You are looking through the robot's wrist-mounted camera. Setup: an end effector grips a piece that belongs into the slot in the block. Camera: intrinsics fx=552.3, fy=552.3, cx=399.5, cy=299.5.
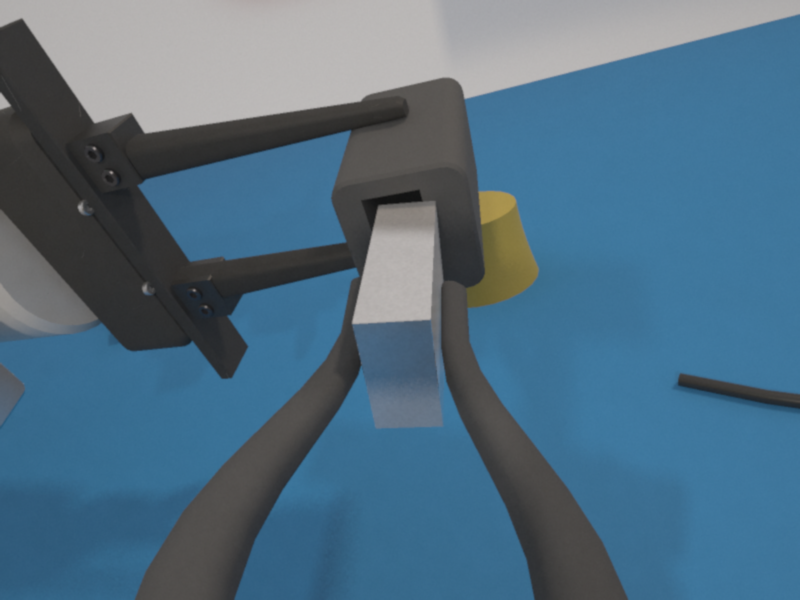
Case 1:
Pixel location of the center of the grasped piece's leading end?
[413, 251]
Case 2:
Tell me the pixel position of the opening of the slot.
[403, 242]
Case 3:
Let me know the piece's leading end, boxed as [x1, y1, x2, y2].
[378, 200, 444, 297]
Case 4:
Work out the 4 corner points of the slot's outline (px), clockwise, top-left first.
[360, 200], [419, 189], [442, 280], [390, 288]
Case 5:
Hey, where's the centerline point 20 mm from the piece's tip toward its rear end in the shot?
[408, 300]
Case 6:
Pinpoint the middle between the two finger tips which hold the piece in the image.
[408, 285]
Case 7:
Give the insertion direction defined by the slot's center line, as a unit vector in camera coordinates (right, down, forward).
[0.07, -0.66, 0.75]
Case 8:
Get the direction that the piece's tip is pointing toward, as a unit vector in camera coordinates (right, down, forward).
[0.07, -0.59, 0.80]
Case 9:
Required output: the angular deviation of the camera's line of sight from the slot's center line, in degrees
35.4
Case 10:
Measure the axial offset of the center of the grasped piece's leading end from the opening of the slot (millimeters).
2
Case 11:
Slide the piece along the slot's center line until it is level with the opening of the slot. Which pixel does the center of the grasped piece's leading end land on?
[413, 247]
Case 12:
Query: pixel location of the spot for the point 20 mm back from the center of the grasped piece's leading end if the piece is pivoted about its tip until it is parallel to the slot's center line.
[408, 306]
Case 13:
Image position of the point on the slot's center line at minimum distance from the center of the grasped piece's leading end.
[403, 246]
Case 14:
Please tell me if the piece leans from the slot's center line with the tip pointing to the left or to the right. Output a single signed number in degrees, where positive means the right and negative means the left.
0.6
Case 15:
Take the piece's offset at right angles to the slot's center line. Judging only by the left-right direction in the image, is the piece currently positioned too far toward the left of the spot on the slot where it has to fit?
No
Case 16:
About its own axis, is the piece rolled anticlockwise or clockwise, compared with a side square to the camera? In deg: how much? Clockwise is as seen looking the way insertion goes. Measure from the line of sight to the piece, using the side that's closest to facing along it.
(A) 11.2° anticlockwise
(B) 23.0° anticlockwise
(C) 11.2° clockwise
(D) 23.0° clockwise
A
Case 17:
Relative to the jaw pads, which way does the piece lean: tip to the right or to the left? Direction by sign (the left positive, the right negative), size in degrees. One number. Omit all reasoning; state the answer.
-1.1
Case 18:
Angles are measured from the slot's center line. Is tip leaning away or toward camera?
away
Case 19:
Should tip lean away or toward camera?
toward
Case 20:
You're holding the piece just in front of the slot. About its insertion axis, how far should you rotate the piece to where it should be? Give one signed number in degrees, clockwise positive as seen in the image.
-6.5°
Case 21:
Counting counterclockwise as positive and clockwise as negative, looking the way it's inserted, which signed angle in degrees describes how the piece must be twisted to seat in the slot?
6.5°
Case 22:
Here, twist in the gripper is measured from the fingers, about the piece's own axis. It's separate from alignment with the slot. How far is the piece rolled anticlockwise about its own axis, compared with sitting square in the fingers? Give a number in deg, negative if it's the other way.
9.9
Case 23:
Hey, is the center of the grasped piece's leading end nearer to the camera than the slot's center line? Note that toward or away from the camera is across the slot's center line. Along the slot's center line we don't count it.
No
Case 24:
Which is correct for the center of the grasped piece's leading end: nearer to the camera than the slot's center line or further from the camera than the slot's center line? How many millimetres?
1 mm further
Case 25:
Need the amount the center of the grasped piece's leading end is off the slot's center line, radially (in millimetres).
3
